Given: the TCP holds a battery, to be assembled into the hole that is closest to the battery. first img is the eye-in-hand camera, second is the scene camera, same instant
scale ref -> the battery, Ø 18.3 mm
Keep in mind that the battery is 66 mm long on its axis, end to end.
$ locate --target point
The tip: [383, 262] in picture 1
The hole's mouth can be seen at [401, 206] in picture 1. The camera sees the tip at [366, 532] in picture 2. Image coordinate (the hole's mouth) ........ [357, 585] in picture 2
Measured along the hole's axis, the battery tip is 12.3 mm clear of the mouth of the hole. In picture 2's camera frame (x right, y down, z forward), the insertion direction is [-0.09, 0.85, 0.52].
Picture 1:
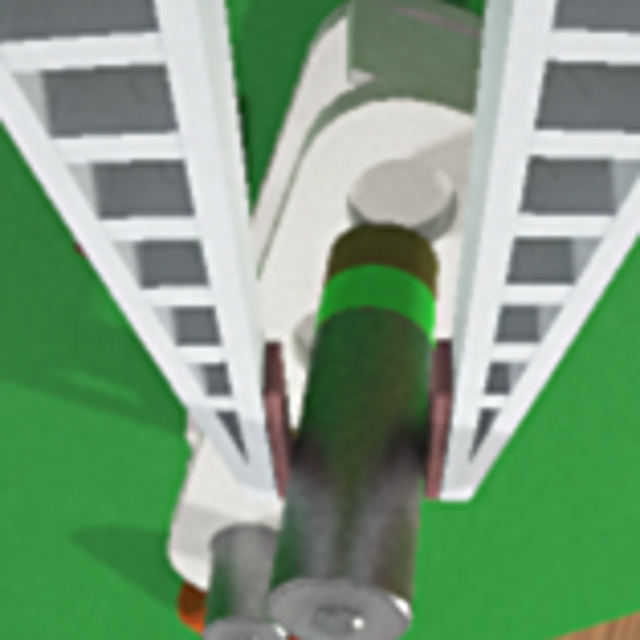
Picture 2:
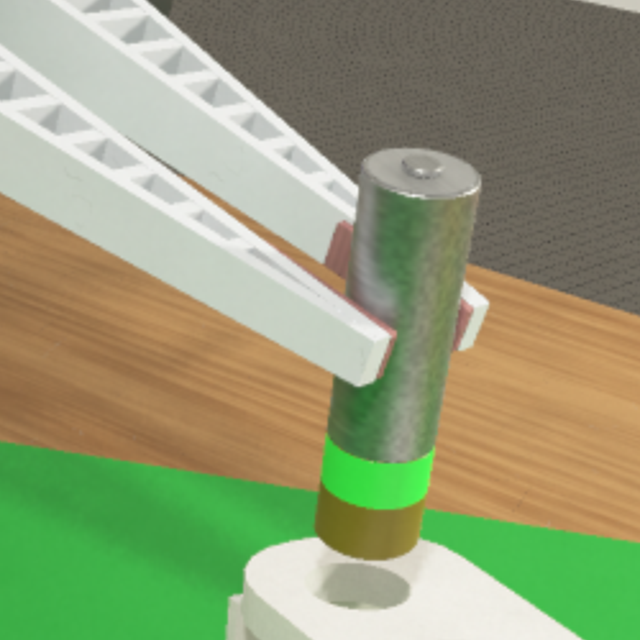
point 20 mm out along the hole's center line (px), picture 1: [406, 277]
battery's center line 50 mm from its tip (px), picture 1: [350, 518]
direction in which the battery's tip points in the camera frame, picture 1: [0.10, -0.78, 0.62]
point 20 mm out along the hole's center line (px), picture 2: [370, 481]
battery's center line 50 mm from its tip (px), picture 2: [407, 263]
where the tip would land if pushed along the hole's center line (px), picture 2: [358, 596]
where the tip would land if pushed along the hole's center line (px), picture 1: [382, 220]
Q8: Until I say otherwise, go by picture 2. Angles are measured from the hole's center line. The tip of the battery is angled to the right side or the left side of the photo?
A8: It is angled to the left side.
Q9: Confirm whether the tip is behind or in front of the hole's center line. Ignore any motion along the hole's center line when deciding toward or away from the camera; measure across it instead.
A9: in front
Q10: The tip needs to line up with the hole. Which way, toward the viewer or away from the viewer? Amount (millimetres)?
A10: away, 4.3 mm
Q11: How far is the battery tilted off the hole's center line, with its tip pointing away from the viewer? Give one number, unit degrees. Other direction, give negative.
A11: +9
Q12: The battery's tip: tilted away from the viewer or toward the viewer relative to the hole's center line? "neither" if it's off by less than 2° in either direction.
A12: away
